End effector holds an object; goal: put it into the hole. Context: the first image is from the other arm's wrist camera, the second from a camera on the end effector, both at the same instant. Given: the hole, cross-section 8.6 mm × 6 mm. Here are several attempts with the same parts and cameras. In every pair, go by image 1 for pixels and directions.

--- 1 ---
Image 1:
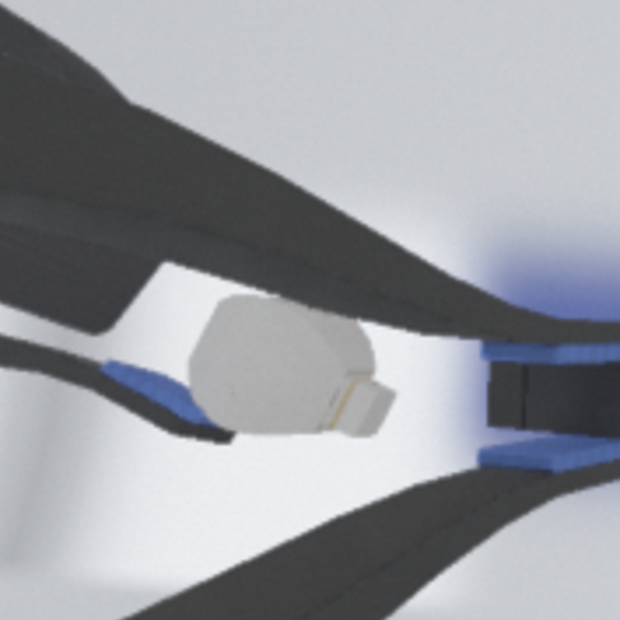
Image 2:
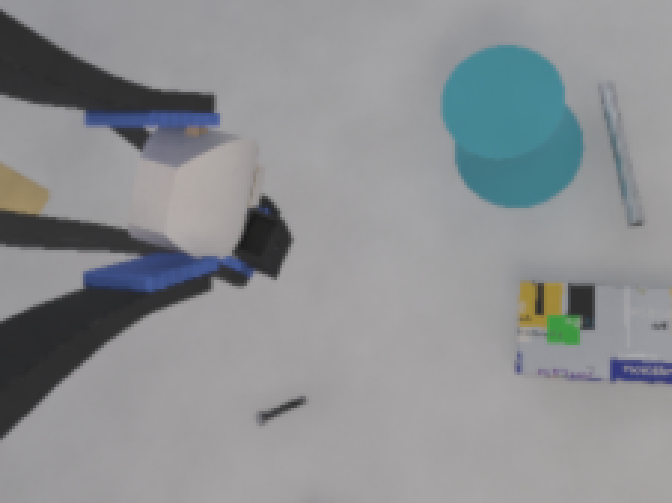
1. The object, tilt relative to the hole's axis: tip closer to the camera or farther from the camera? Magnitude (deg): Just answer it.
Farther, 17.1°
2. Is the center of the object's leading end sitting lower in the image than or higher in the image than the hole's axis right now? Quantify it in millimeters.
Lower, 6.0 mm
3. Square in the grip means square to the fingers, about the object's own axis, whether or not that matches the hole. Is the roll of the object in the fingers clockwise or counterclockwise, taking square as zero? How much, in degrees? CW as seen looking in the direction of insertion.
Clockwise, 12.1°
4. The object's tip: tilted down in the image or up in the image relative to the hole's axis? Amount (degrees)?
Down, 21.9°
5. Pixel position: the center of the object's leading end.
(376, 415)
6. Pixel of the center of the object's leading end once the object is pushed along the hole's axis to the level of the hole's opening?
(505, 427)
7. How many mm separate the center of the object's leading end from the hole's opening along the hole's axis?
27.0 mm

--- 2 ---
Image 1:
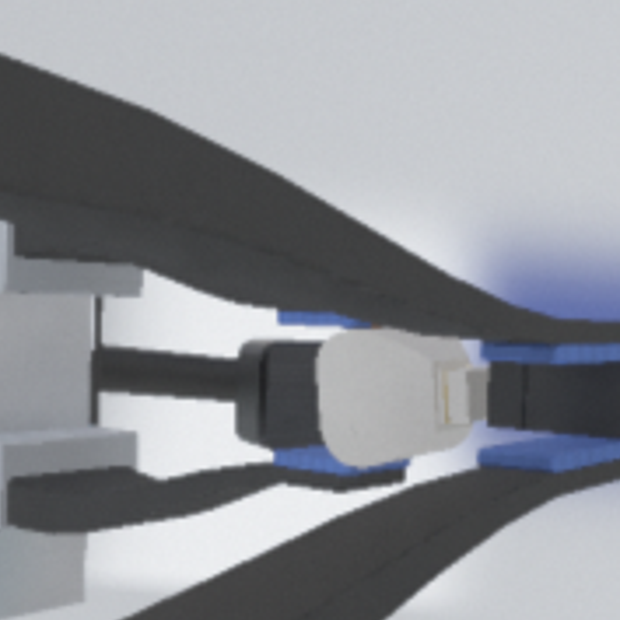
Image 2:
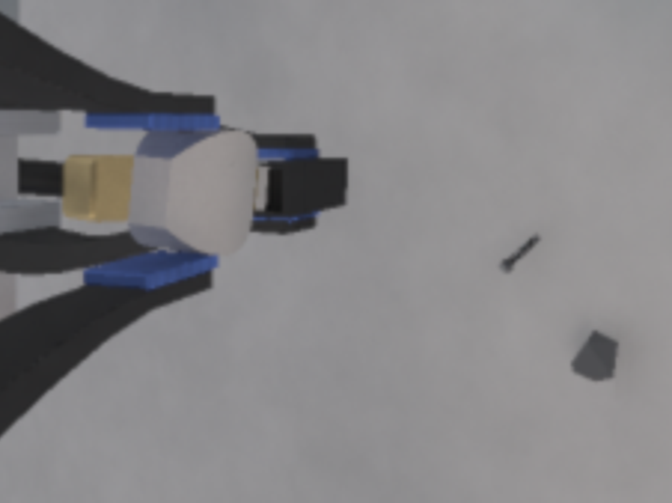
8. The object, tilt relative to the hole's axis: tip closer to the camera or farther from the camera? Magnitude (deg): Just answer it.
Closer, 0.5°
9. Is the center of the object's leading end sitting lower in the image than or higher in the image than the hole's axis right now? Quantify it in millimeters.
Lower, 1.3 mm
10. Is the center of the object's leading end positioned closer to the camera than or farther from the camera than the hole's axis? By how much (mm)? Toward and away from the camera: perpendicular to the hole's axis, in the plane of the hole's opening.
Farther, 0.2 mm
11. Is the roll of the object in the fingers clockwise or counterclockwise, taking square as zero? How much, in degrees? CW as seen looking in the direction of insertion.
Clockwise, 3.2°
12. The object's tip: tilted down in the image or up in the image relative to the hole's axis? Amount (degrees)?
Up, 2.9°
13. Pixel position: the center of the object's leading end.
(481, 394)
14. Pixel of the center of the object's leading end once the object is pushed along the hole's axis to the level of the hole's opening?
(509, 396)
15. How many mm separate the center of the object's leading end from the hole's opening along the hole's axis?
5.5 mm

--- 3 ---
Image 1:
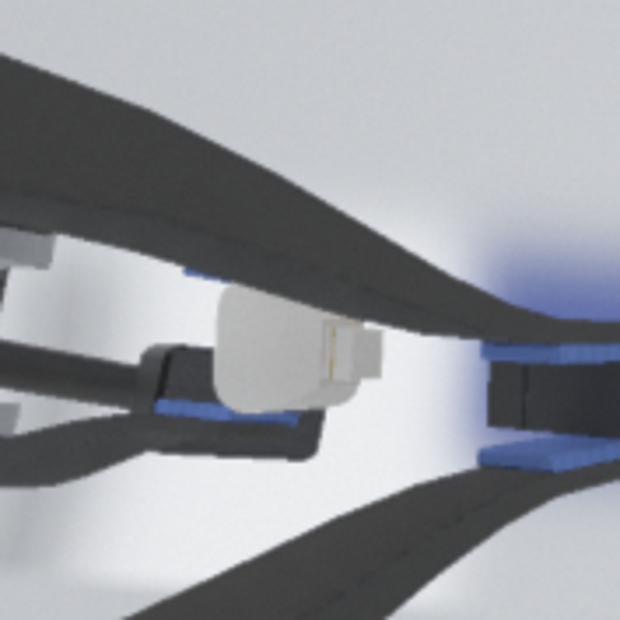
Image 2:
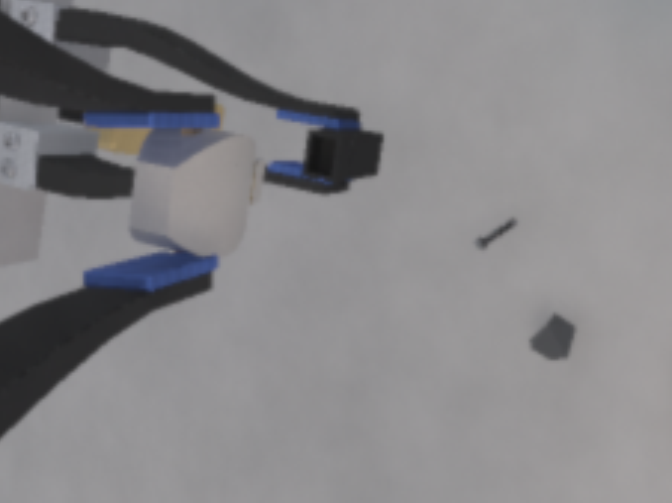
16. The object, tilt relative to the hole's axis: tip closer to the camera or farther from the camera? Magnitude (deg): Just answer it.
Farther, 0.2°
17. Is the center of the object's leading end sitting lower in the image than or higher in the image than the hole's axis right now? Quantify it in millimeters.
Higher, 3.7 mm
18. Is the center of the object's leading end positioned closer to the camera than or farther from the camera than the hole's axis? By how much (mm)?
Closer, 3.2 mm
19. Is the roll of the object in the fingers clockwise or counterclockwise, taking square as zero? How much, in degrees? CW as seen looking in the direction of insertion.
Clockwise, 8.5°
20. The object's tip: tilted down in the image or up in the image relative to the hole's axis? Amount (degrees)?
Down, 2.1°
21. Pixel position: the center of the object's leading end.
(367, 354)
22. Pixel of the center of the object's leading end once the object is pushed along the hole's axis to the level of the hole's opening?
(496, 362)
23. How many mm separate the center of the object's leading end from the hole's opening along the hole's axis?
26.6 mm
